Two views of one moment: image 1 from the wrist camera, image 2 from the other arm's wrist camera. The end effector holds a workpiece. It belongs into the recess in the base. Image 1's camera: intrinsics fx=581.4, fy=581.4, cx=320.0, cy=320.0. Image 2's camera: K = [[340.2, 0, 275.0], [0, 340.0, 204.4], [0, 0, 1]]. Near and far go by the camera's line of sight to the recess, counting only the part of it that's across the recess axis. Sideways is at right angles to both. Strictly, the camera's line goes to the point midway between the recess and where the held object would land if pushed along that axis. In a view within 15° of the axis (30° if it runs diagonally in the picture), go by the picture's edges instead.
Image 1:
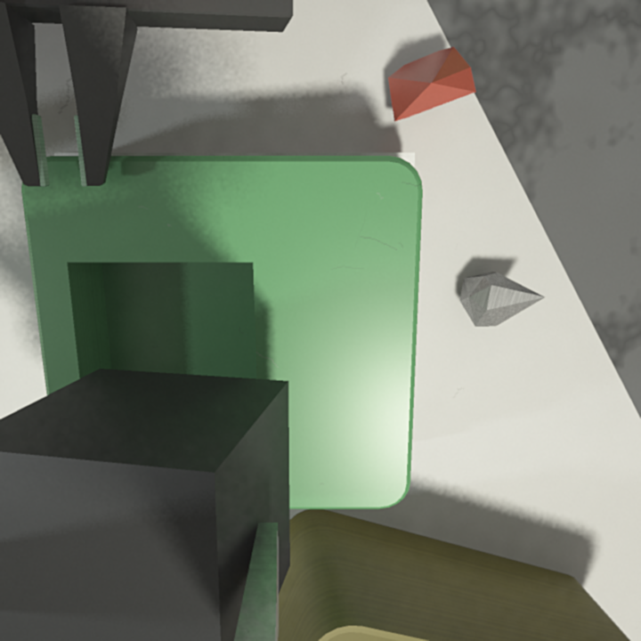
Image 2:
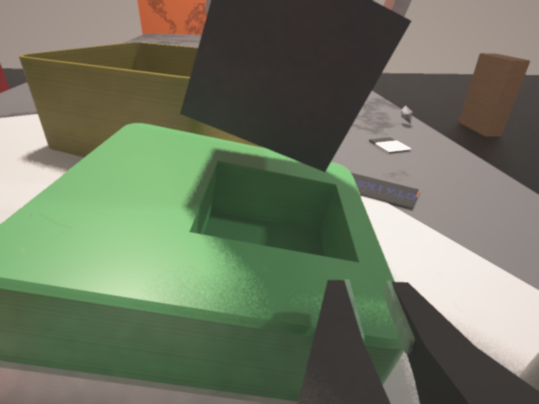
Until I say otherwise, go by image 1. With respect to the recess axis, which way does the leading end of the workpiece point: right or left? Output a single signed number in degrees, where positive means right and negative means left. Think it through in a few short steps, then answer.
Leading end at x=195, y=467
50 mm back along its center line: x=105, y=567
If it were straight, that would be at x=148, y=578
The difference has a component of 41.5 px left
At about 4.51 px/mm, that's 41.5 / 4.51 = 9.2 mm
Its rear end leans asin(9.2 / 50) = 11° that way, so its leading end points right
=> 11
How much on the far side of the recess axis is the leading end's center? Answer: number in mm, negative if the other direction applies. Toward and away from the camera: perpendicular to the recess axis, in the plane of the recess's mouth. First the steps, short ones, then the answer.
Image 1: leading end at x=195, y=467, recess at x=166, y=351
Image 2: leading end at x=260, y=118, recess at x=277, y=203
Let g be the gap along the axis, d the offset away from image 1's camera, and s the offset to the right in image 1
s ≈ 26.8 mm
In image 1 it looks 21.6 mm out along the axis: 0.39 g + 0.91 d - 0.16 s = 21.6
In image 2 it looks 35.5 mm out along the axis: 0.87 g + 0.45 d + 0.21 s = 35.5
Solving: g = 25.2 mm, d = 17.6 mm
=> 17.6
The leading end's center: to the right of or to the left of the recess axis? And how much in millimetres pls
Right, 26.8 mm
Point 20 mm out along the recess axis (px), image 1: x=149, y=371
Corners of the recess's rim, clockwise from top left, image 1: x=66, y=262, x=253, y=262, x=258, y=433, x=85, y=433
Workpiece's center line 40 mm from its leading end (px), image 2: x=298, y=27
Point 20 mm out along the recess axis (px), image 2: x=288, y=160
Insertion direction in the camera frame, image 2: [-0.21, 0.84, 0.50]
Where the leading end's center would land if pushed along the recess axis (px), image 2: x=251, y=168
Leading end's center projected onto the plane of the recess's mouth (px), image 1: x=210, y=431
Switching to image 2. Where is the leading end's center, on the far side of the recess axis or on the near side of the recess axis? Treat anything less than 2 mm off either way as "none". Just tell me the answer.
Far side
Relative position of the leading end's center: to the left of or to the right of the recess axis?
Left
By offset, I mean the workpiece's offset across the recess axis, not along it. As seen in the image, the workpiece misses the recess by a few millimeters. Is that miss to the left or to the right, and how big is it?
To the left, 14.9 mm
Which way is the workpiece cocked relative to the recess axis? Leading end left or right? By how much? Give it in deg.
Left, 11°
